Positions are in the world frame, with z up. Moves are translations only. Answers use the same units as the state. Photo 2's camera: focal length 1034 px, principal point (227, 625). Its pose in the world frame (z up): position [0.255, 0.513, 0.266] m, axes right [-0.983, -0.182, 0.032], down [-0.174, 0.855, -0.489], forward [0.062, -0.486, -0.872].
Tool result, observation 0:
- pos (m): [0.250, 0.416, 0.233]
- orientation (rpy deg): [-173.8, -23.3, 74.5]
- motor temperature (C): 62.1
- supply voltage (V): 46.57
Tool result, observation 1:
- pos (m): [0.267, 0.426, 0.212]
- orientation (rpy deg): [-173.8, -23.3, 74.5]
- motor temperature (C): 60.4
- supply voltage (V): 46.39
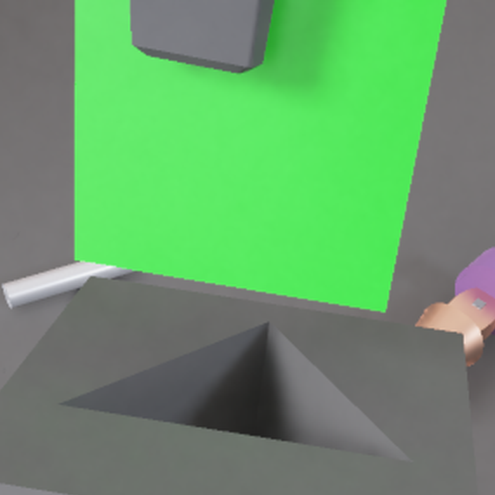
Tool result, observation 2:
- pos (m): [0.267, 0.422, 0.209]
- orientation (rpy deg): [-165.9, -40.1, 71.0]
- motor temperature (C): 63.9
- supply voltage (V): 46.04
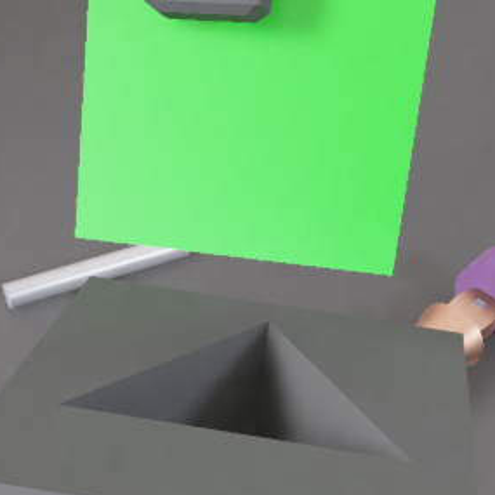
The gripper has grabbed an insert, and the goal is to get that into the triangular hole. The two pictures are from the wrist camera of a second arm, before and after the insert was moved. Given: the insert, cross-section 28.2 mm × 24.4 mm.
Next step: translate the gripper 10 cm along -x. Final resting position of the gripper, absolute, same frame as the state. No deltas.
[0.167, 0.422, 0.209]
